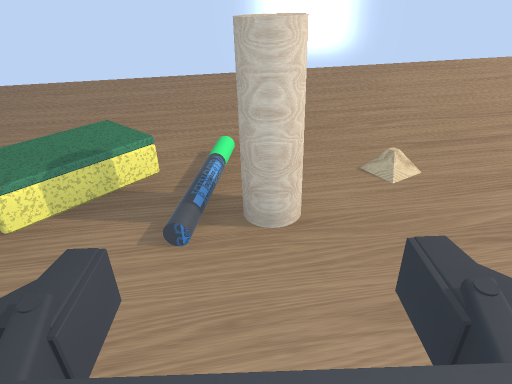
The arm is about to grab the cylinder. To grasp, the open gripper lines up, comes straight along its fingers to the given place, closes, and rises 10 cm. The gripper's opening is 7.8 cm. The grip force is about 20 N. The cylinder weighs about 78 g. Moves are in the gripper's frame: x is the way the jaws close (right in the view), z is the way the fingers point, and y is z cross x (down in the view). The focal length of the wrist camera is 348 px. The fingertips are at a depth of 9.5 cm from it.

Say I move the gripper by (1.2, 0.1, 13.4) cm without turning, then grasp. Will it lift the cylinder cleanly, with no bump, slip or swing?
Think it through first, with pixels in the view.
Open fingertips: (207, 123) and (334, 119)
Their height above the table: 5.7 cm
Way in: clear.
The fingers overlap it by 3.2 cm from their tips.
Width at the pads: 3.7 cm
Once gripped, the pads press on it head-on.
Weight: about 78 g
Center of mass: (271, 126)
The pads can hold that.
Answer: Yes
